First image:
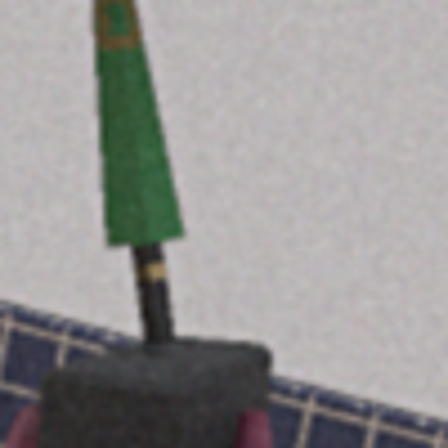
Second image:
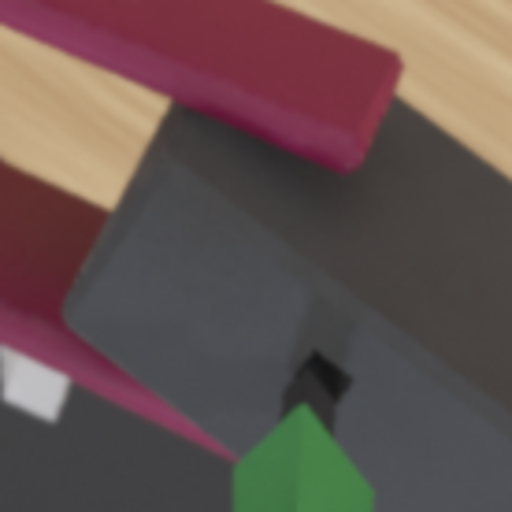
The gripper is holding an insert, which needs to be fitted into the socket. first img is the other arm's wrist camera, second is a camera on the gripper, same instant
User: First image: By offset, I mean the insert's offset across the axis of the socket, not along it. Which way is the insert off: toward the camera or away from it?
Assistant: Toward the camera, 0.9 mm.

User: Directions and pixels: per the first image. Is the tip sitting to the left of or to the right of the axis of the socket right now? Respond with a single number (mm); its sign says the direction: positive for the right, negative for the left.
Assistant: 0.9

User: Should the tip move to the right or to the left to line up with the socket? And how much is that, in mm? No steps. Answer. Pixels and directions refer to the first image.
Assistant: left, 0.9 mm

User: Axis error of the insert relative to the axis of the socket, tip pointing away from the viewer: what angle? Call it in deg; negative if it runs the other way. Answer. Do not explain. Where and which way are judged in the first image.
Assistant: -4

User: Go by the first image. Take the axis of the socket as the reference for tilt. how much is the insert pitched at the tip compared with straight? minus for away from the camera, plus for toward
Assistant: +4°

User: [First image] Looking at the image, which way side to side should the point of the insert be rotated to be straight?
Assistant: Left

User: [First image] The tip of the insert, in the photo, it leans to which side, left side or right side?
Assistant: right

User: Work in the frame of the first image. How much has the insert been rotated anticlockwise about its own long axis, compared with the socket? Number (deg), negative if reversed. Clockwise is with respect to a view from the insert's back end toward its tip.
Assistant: -15

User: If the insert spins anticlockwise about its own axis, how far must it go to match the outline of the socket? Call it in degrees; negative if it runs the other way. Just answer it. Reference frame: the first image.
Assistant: 15
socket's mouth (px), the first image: (153, 352)
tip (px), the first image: (160, 345)
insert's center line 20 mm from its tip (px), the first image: (139, 190)
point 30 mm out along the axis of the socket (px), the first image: (164, 118)
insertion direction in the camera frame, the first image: [-0.05, 1.00, 0.08]
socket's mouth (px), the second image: (323, 379)
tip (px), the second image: (309, 395)
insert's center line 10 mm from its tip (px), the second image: (305, 458)
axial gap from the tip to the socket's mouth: 1.2 mm
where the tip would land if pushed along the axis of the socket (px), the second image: (311, 385)
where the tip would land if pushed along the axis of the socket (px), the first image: (160, 354)
